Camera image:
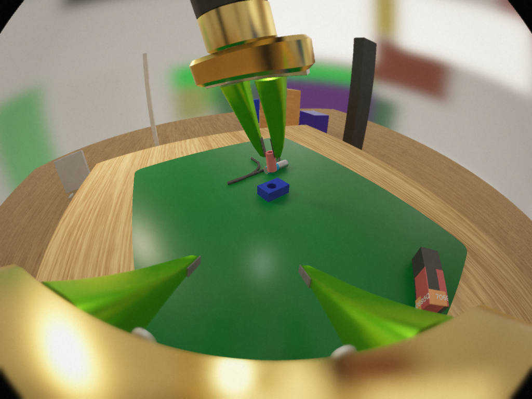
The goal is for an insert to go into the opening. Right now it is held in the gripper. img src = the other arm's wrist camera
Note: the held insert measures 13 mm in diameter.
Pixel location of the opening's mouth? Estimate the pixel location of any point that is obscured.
[271, 185]
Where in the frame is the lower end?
[272, 170]
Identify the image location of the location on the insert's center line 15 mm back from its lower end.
[271, 160]
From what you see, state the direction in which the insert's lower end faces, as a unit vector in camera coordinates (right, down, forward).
[0.12, 0.82, 0.56]
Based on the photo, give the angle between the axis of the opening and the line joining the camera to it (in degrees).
59
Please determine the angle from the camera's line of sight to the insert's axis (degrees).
64
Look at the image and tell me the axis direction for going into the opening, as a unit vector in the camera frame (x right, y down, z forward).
[-0.01, 0.82, 0.58]
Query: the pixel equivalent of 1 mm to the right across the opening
0.7
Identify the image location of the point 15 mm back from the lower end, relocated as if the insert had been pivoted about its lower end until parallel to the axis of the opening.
[272, 160]
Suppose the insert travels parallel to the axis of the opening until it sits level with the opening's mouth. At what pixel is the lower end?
[271, 186]
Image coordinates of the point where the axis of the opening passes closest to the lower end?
[272, 169]
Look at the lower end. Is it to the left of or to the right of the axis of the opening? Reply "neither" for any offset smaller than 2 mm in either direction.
neither
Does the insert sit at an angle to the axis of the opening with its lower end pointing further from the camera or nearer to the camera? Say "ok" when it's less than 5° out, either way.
ok
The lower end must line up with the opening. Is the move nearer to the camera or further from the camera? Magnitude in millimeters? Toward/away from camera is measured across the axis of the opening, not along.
Unclear from this view: probably between 9.0 mm nearer and 3.0 mm further. I'd look again from closer, or from another side.
